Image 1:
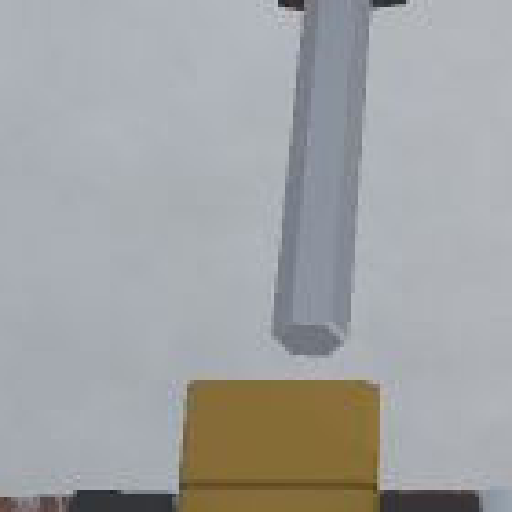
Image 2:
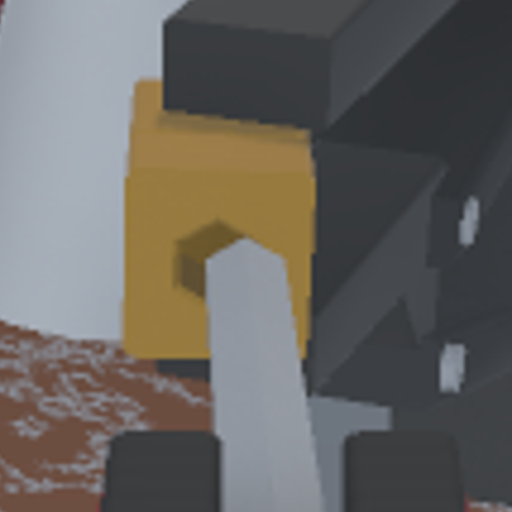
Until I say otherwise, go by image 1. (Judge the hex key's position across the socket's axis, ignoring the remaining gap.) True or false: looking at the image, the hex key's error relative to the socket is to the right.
True
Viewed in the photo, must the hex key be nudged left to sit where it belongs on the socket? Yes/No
Yes
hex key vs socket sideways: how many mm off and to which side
1.6 mm, right
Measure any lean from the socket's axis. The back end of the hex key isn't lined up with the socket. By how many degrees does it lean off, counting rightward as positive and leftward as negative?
+2°
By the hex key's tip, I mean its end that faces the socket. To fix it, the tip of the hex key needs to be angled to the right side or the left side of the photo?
It needs to be angled to the right side.
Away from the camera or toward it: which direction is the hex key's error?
Toward the camera.
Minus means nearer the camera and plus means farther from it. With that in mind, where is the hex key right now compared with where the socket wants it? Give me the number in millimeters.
-1.9 mm
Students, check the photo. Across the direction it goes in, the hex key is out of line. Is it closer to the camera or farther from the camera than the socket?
Closer
